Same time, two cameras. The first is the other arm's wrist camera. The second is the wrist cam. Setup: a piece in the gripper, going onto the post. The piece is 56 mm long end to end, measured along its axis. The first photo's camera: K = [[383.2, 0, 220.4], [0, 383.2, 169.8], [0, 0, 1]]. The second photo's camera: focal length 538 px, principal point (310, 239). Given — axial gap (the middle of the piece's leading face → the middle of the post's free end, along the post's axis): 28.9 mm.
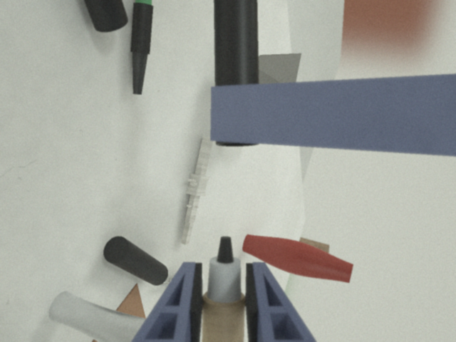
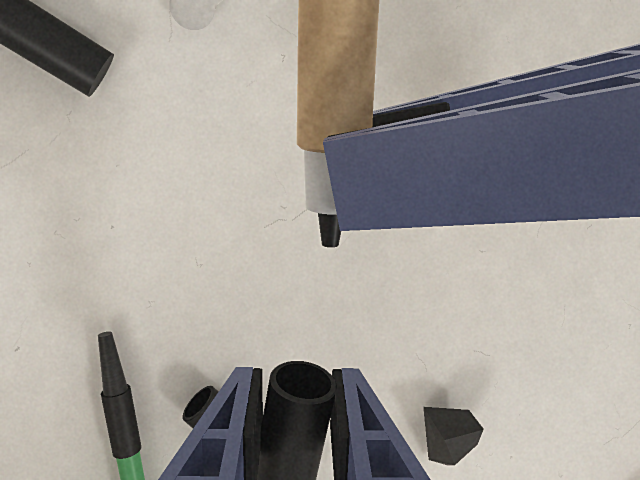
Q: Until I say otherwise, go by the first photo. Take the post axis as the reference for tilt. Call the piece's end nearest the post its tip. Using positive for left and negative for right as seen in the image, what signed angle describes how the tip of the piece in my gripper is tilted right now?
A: -3°
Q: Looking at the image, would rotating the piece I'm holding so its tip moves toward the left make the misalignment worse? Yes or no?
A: No
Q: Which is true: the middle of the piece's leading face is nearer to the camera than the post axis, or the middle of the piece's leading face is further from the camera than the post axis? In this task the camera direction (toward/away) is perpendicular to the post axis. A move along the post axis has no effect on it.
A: further
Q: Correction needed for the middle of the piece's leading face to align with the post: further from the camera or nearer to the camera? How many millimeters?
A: nearer, 4.4 mm
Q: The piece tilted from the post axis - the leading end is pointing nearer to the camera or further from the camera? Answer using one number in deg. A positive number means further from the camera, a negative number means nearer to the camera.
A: -9
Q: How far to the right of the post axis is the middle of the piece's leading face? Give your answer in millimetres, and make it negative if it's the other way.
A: 2.9
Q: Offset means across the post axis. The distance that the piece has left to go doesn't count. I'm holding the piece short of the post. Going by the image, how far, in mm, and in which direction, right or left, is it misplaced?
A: 2.9 mm, right
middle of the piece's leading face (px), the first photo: (237, 144)
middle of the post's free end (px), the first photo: (225, 237)
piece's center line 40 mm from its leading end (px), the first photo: (235, 20)
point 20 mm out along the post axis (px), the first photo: (227, 174)
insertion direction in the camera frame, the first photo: [-0.03, 0.99, 0.11]
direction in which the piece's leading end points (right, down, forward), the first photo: [0.01, 1.00, -0.04]
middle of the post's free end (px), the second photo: (330, 244)
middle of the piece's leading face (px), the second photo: (303, 380)
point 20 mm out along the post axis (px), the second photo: (326, 336)
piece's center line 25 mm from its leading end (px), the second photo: (285, 471)
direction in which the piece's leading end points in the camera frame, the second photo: [0.17, -0.91, -0.37]
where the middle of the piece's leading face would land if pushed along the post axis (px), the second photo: (306, 248)
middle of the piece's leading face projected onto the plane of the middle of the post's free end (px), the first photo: (235, 234)
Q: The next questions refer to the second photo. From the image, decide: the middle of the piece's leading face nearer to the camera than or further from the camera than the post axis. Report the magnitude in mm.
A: nearer, 2.6 mm
